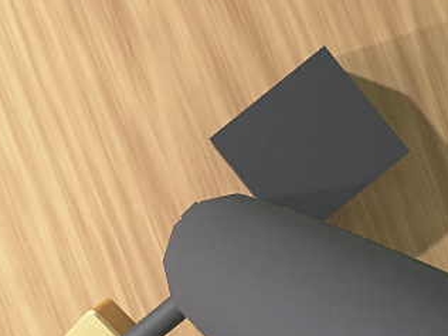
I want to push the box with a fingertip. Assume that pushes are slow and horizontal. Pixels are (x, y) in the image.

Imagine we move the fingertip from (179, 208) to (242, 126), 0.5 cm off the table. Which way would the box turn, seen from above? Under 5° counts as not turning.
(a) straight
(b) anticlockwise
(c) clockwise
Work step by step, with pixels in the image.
In the image, it goes mostly up.
The center of mass is at (308, 149).
The push's line passes left of the center of mass.
Pushing up, left of the center of mass, turns it clockwise.
Answer: c
